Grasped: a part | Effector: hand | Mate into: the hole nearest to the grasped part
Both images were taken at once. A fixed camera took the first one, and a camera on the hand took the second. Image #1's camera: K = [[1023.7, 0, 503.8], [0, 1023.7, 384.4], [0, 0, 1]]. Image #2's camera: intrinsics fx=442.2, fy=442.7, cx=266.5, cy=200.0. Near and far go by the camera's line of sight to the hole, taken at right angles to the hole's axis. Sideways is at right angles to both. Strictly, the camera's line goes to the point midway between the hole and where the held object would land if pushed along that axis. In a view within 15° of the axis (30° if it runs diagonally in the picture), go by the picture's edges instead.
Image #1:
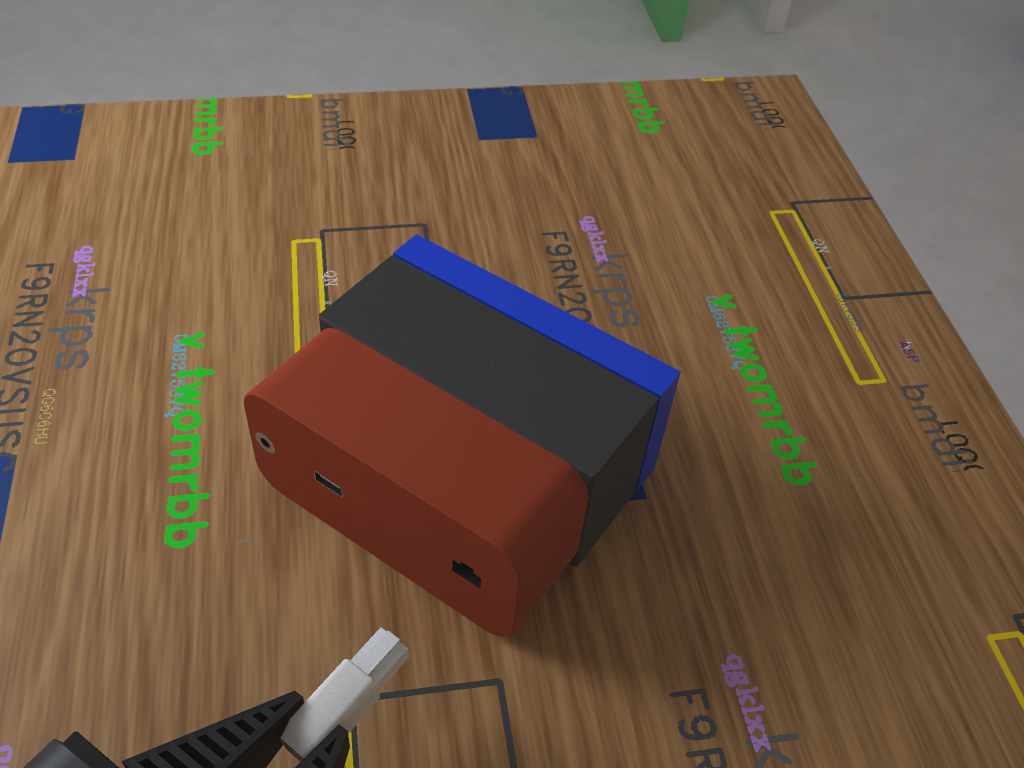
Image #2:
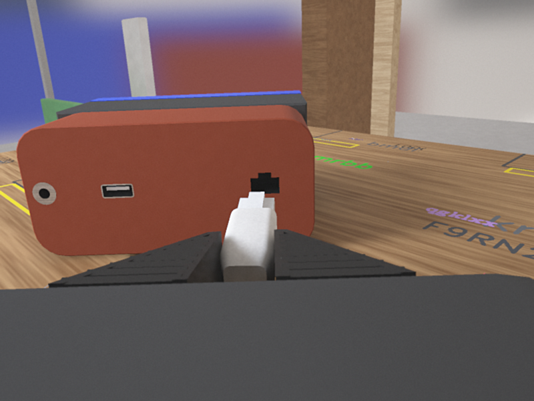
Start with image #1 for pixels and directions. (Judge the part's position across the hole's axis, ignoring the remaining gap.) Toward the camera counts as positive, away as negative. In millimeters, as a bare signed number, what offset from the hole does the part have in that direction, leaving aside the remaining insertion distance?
2.8

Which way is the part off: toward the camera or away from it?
Toward the camera, 2.8 mm.

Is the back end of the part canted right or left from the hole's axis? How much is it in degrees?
1.0 deg left

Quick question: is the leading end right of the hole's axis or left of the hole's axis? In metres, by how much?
0.0032 m left

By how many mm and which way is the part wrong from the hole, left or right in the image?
3.2 mm left

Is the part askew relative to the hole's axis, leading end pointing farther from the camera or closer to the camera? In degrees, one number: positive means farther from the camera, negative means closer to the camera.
-5.8

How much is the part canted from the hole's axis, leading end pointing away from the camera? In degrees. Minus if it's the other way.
-5.8
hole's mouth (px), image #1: (466, 574)
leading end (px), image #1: (395, 641)
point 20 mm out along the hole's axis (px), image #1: (430, 616)
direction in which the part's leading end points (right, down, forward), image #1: [0.62, -0.62, 0.48]
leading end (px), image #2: (257, 206)
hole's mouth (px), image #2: (265, 185)
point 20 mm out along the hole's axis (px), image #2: (264, 201)
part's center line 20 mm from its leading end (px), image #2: (253, 234)
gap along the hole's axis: 0.0354 m
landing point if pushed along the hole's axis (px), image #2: (259, 177)
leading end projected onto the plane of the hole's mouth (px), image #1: (461, 565)

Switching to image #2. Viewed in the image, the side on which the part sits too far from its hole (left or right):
Left

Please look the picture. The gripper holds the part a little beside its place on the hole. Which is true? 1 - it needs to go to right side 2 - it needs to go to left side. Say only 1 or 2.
1

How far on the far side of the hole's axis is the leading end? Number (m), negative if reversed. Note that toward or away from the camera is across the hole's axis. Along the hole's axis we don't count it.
-0.0035

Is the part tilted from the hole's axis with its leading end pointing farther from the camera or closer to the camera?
closer

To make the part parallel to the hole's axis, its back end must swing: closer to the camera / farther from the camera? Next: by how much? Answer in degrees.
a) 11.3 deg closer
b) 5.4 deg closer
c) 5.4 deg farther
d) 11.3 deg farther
b
